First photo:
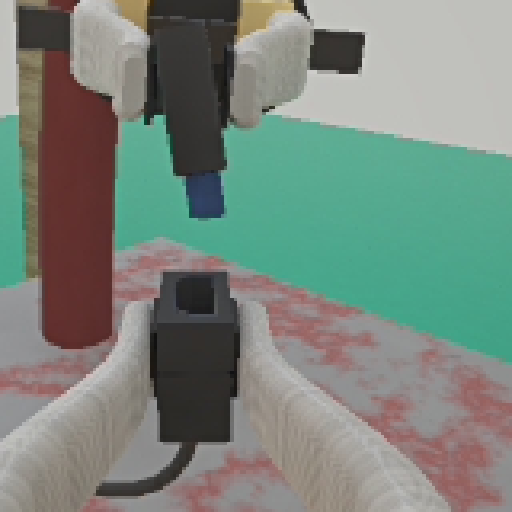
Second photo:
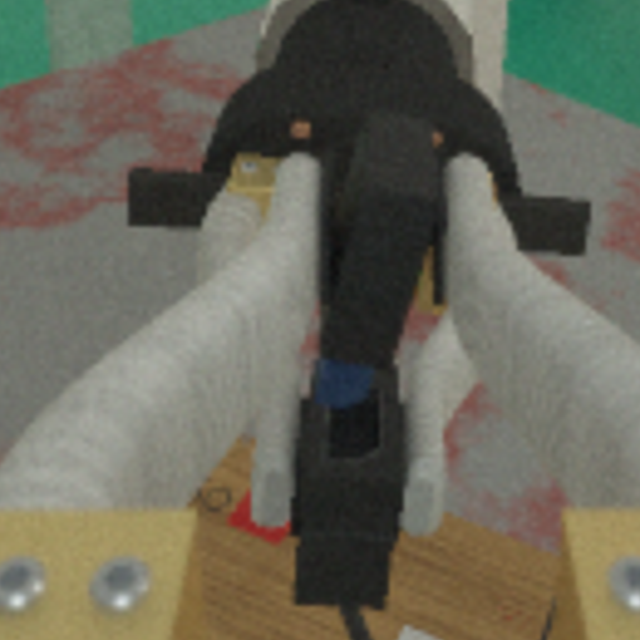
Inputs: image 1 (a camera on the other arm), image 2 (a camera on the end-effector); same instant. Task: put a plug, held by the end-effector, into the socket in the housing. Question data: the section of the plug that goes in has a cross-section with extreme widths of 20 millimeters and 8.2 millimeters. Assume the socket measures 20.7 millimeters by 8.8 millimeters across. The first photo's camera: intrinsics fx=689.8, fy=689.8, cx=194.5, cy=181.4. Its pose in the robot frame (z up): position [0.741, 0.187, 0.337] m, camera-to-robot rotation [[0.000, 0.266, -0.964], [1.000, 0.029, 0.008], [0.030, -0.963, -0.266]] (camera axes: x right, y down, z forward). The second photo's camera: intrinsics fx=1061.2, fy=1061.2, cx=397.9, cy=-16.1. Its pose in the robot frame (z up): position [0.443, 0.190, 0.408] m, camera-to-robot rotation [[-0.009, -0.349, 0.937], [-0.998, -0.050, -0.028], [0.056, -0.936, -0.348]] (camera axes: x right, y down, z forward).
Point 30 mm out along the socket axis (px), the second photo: (366, 275)
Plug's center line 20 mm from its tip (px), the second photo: (369, 267)
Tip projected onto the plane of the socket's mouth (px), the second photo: (335, 449)
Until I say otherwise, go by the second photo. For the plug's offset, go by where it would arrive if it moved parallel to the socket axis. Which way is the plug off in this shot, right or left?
It's off to the left.
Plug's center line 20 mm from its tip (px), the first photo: (194, 124)
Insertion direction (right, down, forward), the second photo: [-0.09, 0.93, 0.34]
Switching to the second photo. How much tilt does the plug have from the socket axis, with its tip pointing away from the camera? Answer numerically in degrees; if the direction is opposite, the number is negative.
3
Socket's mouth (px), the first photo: (194, 294)
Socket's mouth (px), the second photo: (353, 416)
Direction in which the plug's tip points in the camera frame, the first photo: [0.15, 0.97, 0.20]
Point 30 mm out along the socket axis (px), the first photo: (194, 168)
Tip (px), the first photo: (207, 207)
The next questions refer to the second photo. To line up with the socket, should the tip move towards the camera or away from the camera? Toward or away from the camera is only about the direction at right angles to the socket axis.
Away
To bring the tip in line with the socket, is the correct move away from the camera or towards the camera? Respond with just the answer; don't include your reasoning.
Away
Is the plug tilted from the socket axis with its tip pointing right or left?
Left
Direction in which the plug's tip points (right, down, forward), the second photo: [-0.23, 0.89, 0.39]
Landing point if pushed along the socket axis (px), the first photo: (206, 280)
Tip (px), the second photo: (342, 362)
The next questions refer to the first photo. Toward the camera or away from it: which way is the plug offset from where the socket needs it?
Away
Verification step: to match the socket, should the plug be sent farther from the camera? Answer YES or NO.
NO
